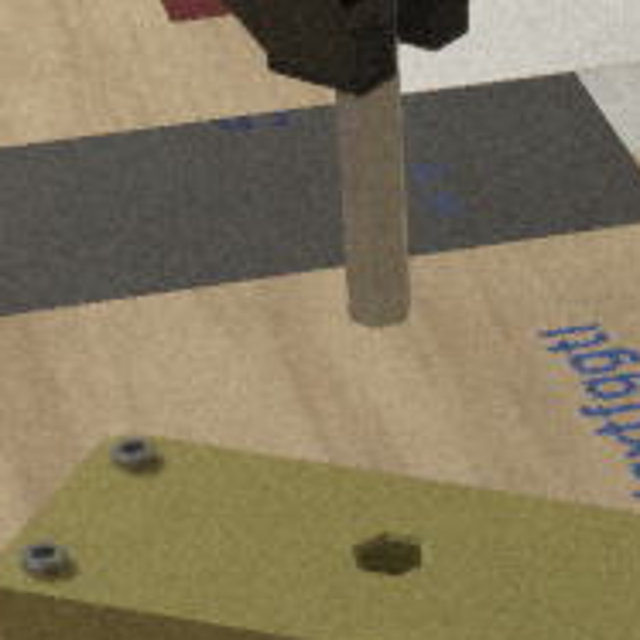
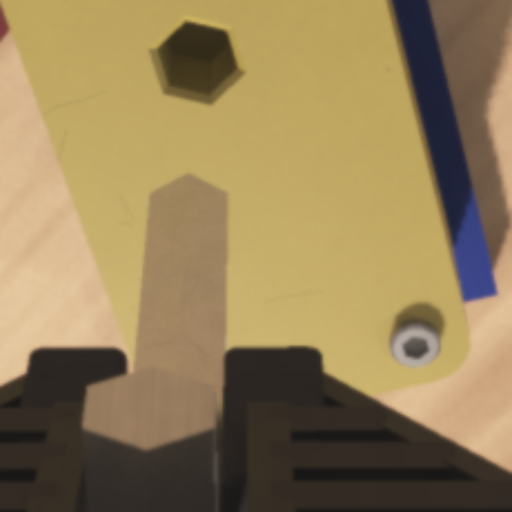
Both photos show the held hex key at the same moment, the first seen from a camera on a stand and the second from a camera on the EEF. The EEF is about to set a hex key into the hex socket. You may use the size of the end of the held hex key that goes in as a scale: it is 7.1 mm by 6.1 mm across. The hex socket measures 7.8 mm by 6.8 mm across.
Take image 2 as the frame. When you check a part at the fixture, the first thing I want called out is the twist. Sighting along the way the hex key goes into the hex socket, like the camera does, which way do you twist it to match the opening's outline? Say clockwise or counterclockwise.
counterclockwise
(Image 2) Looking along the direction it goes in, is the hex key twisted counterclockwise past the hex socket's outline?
No.
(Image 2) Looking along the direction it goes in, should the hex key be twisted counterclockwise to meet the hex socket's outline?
Yes.
